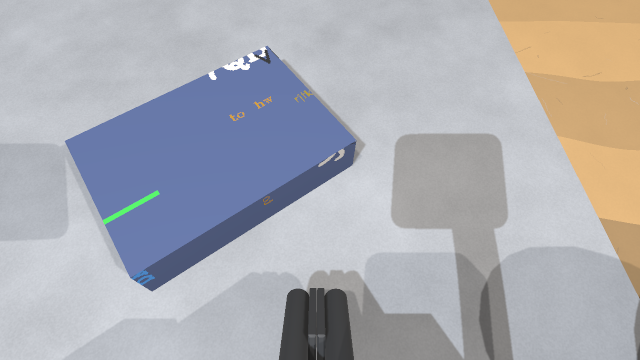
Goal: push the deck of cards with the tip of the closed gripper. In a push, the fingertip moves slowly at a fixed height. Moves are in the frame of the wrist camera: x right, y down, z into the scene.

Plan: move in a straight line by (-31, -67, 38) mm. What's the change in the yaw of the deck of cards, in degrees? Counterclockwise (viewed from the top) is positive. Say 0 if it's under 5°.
26

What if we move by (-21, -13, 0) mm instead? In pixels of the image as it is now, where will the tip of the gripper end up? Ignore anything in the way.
(250, 271)

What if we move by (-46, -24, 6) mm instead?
(178, 234)
